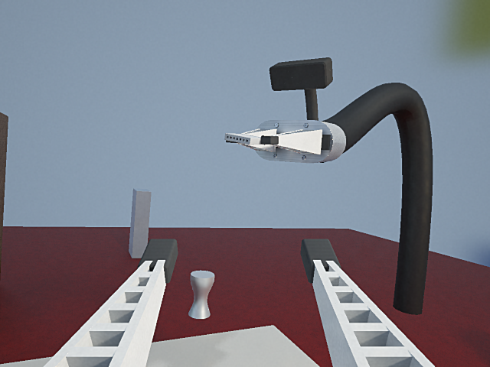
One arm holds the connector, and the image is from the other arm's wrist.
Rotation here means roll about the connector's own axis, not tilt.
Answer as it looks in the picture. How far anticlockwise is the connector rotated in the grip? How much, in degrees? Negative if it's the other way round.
-7.8
